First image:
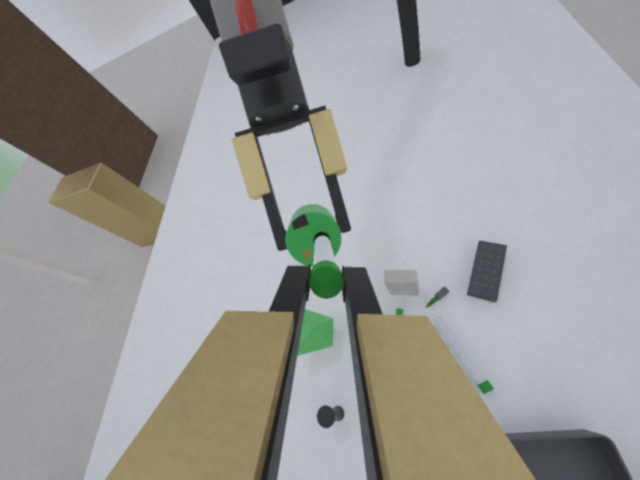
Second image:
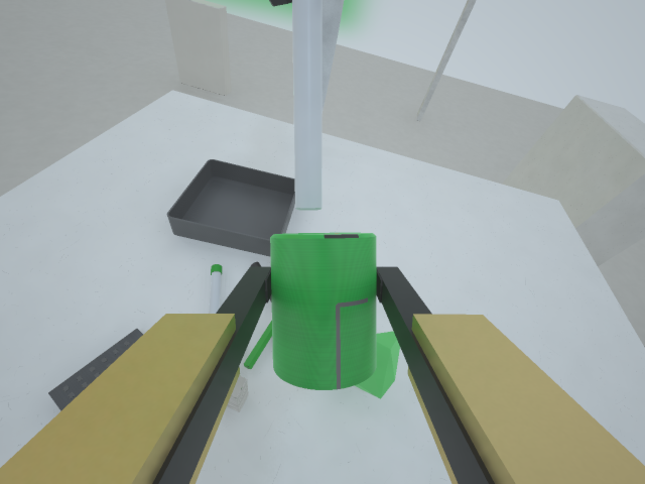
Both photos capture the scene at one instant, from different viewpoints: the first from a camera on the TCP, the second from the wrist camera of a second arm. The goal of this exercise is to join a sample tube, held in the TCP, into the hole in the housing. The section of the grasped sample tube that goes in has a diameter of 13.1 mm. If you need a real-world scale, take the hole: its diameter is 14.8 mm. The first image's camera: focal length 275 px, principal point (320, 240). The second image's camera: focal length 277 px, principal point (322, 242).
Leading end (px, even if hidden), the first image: (322, 243)
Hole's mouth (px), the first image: (321, 239)
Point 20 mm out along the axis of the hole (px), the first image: (323, 245)
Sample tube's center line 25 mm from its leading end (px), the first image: (323, 249)
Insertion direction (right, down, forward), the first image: [-0.05, -0.24, 0.97]
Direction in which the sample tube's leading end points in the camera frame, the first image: [-0.01, -0.15, 0.99]
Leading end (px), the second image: (308, 209)
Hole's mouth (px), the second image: (309, 233)
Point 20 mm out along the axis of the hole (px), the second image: (308, 192)
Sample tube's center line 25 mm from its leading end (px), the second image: (308, 156)
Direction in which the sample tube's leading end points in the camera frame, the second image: [0.00, 0.99, 0.15]
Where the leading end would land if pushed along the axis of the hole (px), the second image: (309, 233)
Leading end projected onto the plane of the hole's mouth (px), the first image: (321, 240)
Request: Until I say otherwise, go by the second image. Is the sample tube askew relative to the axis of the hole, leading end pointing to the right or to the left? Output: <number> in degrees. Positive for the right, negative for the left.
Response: 0
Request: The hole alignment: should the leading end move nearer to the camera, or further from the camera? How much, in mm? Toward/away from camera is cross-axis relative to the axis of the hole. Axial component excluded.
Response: 0 mm
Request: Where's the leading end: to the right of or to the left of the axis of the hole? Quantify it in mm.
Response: 0 mm
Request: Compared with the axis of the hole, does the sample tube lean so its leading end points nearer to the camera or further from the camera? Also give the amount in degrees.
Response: Further, 6°
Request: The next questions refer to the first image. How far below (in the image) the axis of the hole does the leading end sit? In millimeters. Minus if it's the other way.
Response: 0
